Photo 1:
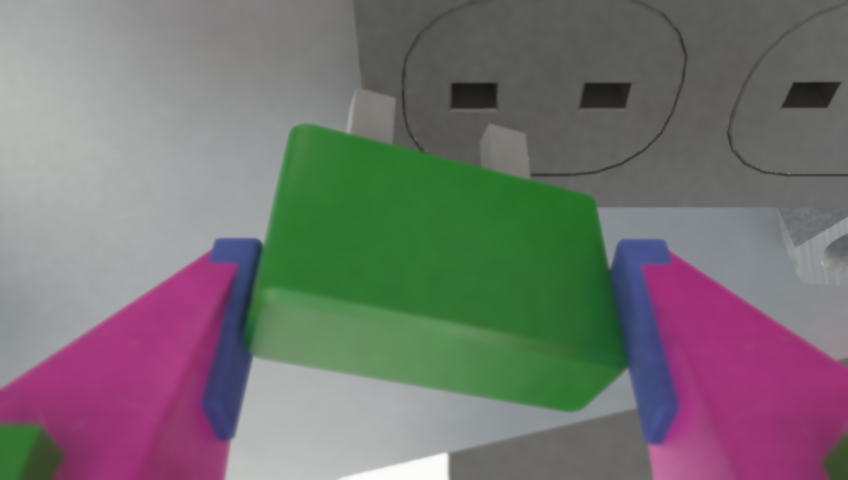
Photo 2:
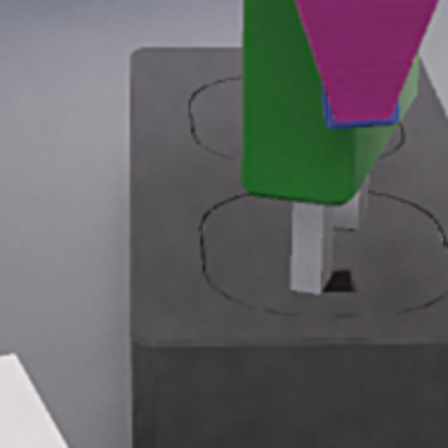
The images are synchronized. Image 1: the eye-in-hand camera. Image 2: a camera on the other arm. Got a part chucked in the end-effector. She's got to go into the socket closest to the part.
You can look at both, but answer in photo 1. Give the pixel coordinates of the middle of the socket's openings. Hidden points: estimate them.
(539, 97)

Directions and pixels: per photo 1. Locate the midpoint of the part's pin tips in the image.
(439, 118)

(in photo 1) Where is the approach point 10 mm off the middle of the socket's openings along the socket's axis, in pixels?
(545, 137)

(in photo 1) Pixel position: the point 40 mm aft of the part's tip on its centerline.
(438, 331)

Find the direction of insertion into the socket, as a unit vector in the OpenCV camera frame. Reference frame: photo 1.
[0.02, -0.76, 0.65]

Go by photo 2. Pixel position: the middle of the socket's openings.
(326, 247)

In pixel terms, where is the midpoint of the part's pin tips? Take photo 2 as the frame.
(330, 252)

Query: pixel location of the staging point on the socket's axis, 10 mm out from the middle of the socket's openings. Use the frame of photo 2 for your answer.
(328, 184)

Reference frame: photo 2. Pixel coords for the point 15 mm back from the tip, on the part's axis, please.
(334, 150)

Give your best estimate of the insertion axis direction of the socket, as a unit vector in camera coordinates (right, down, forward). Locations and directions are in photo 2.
[-0.04, 0.86, 0.51]

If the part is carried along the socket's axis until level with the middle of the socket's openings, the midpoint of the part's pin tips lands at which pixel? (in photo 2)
(328, 297)

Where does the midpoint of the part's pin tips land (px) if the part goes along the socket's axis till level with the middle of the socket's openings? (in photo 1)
(439, 91)

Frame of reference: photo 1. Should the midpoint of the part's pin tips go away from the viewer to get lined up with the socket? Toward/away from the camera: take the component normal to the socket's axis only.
Yes

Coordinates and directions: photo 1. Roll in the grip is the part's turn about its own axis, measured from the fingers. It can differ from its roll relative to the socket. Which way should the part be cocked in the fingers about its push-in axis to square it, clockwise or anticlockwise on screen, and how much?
anticlockwise, 19°

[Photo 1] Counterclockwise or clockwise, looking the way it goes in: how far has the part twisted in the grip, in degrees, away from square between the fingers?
clockwise, 19 degrees

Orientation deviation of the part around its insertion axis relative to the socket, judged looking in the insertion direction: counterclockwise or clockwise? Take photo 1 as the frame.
clockwise

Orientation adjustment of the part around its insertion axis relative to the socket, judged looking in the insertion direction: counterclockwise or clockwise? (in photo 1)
counterclockwise

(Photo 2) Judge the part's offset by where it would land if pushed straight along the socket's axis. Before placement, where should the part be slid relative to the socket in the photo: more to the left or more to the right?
It should be slid more to the left.
